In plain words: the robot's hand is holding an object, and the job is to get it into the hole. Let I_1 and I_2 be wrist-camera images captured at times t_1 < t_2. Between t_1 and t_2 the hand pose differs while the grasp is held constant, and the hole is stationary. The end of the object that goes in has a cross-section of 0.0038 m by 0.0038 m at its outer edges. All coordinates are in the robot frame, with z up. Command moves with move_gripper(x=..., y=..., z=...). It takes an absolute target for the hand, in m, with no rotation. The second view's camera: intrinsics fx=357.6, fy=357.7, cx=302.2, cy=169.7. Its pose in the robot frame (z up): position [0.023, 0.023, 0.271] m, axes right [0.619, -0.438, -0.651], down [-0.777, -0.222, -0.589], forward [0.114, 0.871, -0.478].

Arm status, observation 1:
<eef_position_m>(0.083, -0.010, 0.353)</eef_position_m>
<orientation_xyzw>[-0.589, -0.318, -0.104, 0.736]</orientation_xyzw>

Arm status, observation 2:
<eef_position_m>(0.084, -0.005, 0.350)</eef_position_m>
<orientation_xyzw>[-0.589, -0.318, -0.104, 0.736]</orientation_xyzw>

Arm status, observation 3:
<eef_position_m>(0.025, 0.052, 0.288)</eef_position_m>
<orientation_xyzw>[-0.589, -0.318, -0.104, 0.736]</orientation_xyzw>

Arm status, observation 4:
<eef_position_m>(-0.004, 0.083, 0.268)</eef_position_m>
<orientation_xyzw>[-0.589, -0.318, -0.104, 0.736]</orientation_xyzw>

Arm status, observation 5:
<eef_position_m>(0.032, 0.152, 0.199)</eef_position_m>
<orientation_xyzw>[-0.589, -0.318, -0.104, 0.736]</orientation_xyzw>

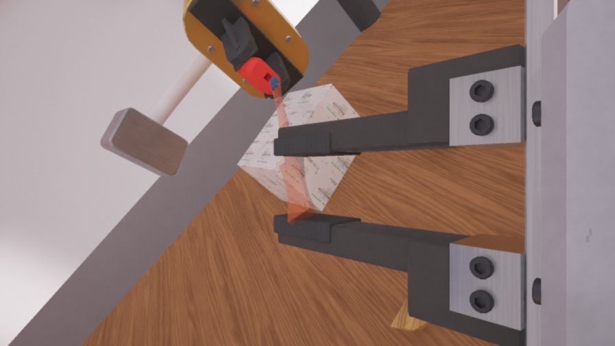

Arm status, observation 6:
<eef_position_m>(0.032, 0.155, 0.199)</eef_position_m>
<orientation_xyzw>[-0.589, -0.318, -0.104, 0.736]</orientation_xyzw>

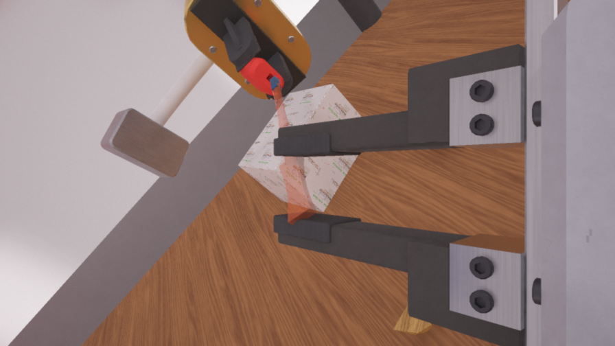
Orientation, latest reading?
[-0.589, -0.318, -0.104, 0.736]
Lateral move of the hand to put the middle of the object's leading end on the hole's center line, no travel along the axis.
move_gripper(x=0.034, y=0.155, z=0.196)
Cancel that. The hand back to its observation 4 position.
move_gripper(x=-0.004, y=0.083, z=0.268)
